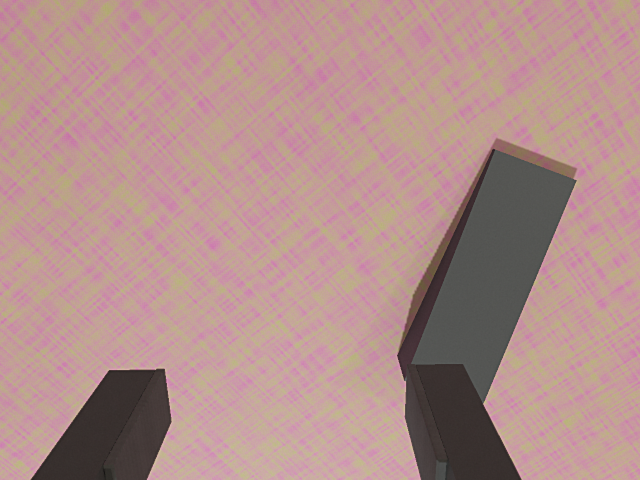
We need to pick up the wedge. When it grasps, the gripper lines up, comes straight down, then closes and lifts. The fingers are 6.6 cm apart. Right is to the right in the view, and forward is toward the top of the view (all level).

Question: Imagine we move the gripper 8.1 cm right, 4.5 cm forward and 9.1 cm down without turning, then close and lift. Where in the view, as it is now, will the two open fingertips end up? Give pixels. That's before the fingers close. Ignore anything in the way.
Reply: (409, 174) and (564, 172)

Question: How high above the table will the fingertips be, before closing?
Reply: 1.0 cm

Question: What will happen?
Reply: The fingers miss it, and close on air.

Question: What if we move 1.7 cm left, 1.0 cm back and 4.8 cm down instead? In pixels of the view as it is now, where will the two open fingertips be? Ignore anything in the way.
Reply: (161, 339) and (336, 336)

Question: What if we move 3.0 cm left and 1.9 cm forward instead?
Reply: (47, 333) and (295, 328)

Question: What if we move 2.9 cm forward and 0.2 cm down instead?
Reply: (160, 298) and (410, 294)
